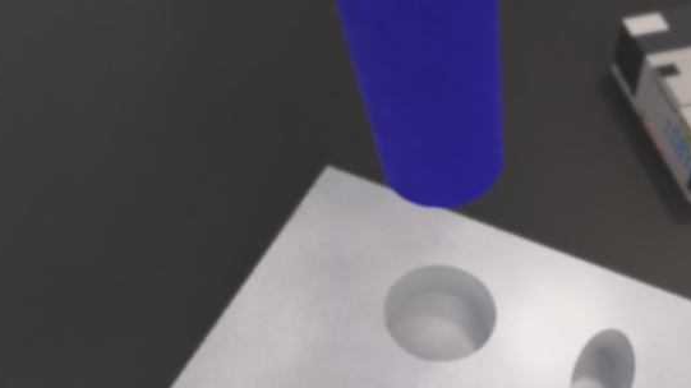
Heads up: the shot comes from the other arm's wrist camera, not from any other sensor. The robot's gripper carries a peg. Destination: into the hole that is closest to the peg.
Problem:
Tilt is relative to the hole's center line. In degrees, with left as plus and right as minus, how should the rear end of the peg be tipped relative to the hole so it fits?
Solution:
-10°
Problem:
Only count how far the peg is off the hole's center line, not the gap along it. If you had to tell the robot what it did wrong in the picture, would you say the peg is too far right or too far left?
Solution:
I'd say it's too far left.
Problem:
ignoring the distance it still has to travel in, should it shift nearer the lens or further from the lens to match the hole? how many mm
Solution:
nearer the lens, 10.7 mm
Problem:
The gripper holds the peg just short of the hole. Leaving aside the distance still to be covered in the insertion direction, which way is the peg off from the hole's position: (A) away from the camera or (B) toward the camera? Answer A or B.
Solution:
A
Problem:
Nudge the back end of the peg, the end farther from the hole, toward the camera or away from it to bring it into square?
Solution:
Away from it
